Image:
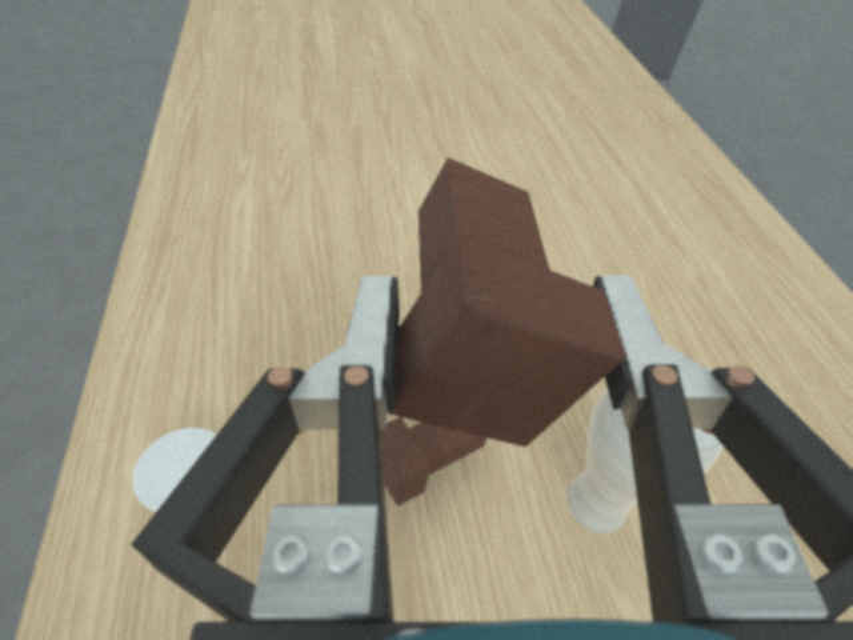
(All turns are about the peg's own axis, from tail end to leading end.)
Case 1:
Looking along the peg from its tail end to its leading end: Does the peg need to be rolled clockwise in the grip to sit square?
No

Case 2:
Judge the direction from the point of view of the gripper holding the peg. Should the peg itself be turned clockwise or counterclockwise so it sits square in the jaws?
Counterclockwise
